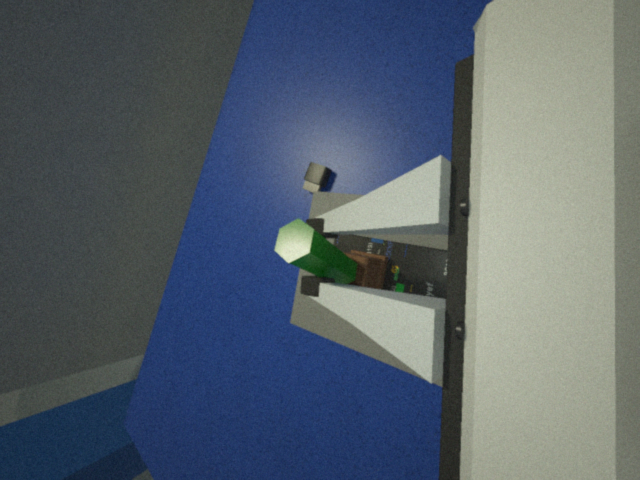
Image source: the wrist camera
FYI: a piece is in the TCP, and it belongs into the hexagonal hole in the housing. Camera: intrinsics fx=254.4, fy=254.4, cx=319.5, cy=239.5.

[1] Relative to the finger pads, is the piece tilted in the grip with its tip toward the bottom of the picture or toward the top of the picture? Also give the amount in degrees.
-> 13 deg down
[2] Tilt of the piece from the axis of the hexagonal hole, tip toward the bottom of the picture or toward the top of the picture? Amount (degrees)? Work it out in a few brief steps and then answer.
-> Tip at [342, 270]
50 mm back along its center line: [302, 245]
If it were straight, that would be at [293, 273]
The difference has a component of 27.2 px toward the top of the picture
At about 2.28 px/mm, that's 27.2 / 2.28 = 11.9 mm
Its back end leans asin(11.9 / 50) = 14° that way, so its tip points toward the bottom of the picture
Final answer: 14 deg down
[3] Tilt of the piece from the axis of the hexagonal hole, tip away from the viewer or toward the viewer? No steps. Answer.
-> away
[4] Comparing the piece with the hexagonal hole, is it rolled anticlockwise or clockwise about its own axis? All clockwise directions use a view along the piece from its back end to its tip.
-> anticlockwise
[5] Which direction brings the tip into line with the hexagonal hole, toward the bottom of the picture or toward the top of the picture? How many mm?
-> 2.5 mm down
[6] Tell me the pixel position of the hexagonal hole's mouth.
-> [348, 274]
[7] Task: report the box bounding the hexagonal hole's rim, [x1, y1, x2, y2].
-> [335, 259, 362, 289]
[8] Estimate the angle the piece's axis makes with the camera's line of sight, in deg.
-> 25
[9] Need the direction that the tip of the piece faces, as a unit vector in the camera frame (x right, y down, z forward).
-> [0.43, 0.32, 0.84]
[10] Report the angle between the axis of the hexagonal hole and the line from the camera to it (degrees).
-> 24
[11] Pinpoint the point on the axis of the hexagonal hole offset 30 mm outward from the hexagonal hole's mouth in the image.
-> [325, 276]
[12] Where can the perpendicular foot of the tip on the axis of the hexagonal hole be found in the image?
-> [344, 274]
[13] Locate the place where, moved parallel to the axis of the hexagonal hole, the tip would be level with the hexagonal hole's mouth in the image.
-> [347, 270]
